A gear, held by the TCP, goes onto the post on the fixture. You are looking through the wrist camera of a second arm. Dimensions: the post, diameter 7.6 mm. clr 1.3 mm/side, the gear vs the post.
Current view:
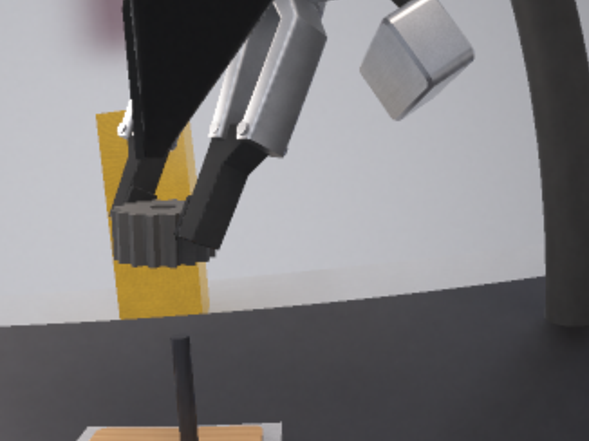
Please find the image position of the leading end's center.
[164, 255]
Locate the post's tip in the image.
[179, 336]
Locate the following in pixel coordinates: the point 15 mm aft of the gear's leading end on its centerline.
[163, 216]
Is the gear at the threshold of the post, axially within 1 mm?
no
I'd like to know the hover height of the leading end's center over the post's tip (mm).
33 mm
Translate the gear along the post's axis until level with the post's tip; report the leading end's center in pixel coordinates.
[173, 338]
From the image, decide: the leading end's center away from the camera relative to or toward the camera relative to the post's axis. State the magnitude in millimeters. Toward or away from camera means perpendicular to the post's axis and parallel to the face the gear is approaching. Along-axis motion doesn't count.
Unclear from this view: somewhere between 11 mm toward and 1 mm away. I'd look again from closer, or from another side.
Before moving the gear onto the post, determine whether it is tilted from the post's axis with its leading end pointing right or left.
left
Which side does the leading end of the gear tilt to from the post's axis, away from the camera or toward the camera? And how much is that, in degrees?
away, 6°
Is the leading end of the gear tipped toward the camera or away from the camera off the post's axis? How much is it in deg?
away, 6°
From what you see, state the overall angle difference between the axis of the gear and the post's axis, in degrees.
7°
